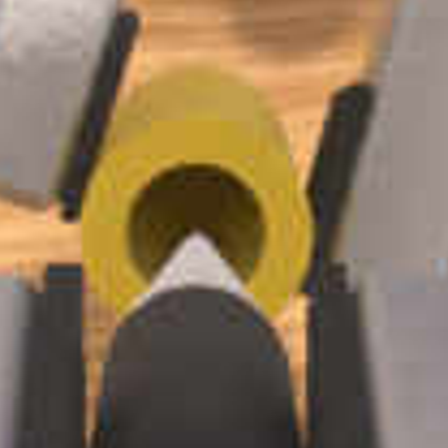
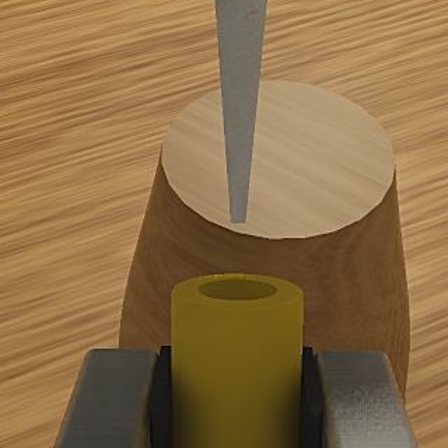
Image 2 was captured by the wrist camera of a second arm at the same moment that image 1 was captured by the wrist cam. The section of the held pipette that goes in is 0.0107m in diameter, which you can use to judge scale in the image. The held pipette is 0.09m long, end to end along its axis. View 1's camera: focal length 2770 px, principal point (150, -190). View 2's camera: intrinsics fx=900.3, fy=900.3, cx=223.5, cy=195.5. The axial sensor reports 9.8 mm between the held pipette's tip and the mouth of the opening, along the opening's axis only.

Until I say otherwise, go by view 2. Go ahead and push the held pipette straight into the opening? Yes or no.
Yes. It's lined up and straight, so guide it straight in.
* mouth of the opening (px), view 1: (196, 233)
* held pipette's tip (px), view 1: (196, 249)
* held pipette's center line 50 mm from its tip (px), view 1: (196, 367)
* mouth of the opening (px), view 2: (237, 289)
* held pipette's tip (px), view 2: (238, 222)
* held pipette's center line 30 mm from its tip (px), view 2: (240, 5)
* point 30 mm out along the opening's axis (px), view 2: (239, 78)
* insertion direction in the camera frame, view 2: [-0.01, 0.99, 0.16]
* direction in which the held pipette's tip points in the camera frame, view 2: [-0.01, 0.99, 0.16]
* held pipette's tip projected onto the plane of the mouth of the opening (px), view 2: (237, 289)
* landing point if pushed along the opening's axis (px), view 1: (196, 232)
